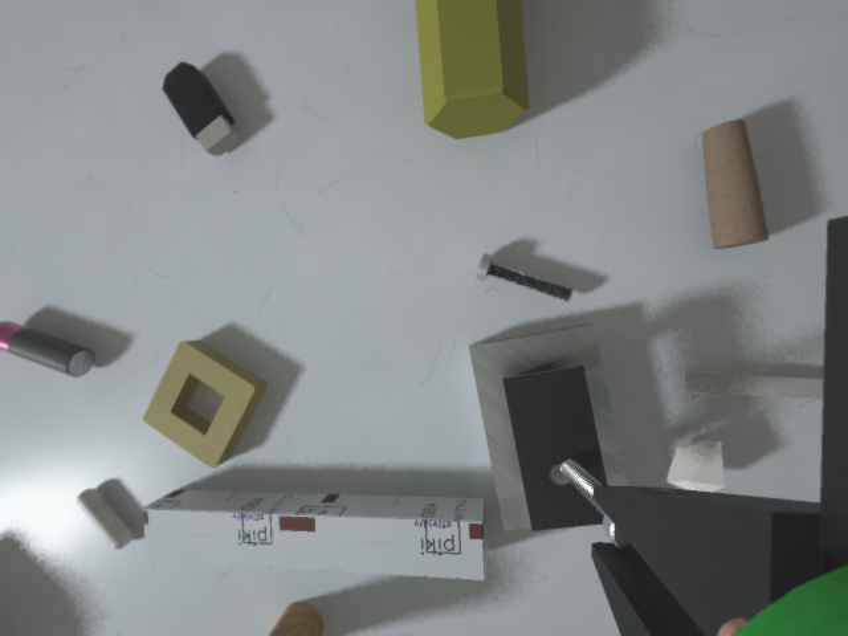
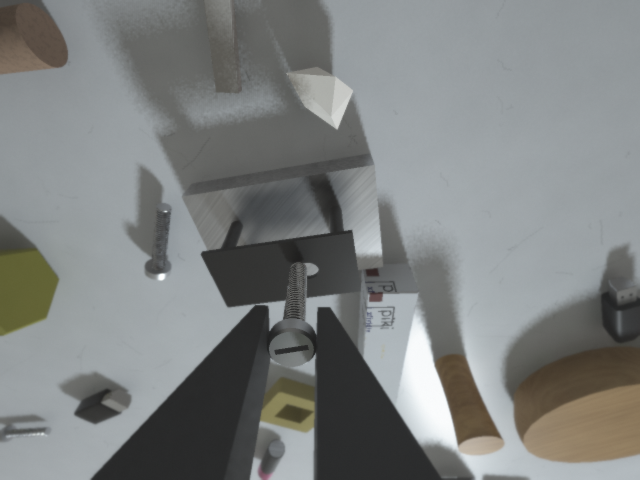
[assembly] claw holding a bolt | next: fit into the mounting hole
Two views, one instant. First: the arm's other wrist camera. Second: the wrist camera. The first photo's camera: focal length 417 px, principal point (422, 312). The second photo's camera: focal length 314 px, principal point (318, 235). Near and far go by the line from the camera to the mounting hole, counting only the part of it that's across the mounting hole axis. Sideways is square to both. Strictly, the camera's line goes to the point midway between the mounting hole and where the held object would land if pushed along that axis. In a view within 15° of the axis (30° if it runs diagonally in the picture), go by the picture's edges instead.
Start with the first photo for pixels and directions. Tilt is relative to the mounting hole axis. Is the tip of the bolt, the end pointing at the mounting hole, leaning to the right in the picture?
No
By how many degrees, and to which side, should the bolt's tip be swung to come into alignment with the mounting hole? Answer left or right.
11.4 degrees, right
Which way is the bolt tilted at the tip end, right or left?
Left
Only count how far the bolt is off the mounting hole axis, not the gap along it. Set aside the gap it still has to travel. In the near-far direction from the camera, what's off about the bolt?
It's too near the camera.
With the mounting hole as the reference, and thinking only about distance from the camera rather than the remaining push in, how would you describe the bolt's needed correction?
Further from the camera
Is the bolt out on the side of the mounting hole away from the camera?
No
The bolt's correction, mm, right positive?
-3.1 mm
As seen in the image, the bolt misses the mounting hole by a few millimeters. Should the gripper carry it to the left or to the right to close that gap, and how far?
To the left, 3.1 mm
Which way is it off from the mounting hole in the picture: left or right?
Right
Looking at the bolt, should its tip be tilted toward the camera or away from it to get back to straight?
away
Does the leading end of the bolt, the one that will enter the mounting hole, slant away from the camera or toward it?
toward
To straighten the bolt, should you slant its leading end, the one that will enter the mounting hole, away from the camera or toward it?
away
